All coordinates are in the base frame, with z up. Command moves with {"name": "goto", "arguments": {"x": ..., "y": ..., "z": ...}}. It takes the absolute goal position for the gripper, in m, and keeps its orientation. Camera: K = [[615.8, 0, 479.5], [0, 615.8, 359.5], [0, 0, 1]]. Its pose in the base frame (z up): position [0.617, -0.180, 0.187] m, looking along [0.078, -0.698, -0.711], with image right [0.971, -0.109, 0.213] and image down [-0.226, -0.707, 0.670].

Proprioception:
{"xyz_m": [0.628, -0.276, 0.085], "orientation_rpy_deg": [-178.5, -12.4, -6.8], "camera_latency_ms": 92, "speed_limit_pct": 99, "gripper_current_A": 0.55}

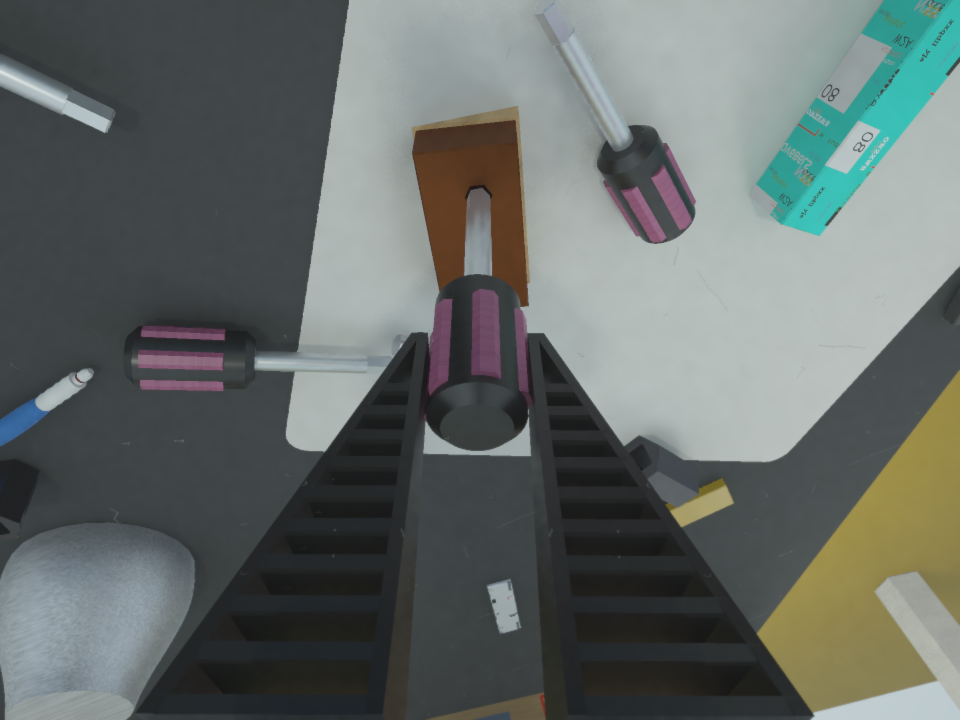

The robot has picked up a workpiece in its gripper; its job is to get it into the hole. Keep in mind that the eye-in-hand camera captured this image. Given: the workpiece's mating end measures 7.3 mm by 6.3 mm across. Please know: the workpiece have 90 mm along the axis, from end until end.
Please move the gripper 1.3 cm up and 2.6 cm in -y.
{"name": "goto", "arguments": {"x": 0.628, "y": -0.302, "z": 0.098}}

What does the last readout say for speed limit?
99%
